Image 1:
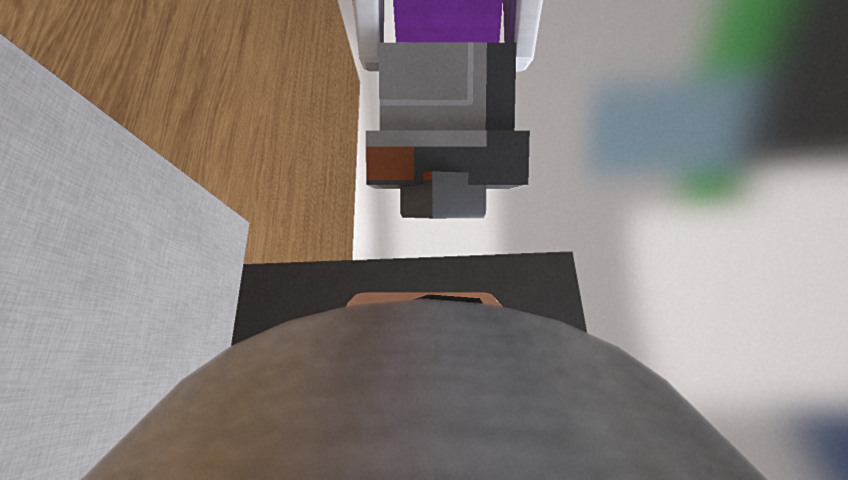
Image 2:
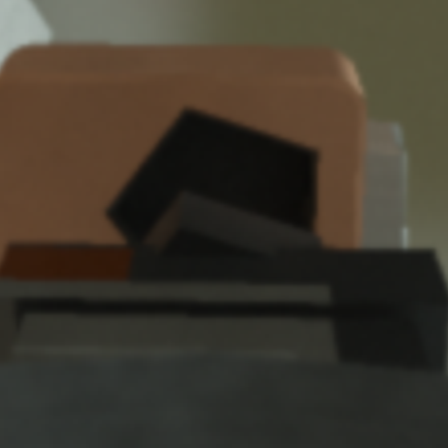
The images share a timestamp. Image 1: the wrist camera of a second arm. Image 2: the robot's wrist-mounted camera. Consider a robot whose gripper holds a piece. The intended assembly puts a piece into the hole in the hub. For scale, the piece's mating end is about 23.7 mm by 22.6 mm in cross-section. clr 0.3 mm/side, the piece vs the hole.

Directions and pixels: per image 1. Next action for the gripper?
It's lined up and straight, so push it straight in.
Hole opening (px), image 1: [444, 305]
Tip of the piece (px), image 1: [444, 217]
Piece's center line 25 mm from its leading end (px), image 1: [445, 125]
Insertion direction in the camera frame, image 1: [0.00, 1.00, 0.09]
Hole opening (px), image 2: [221, 214]
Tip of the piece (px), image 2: [219, 297]
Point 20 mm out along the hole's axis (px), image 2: [220, 278]
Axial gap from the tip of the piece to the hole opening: 24.9 mm
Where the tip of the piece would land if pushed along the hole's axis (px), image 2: [221, 214]
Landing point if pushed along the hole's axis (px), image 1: [444, 305]
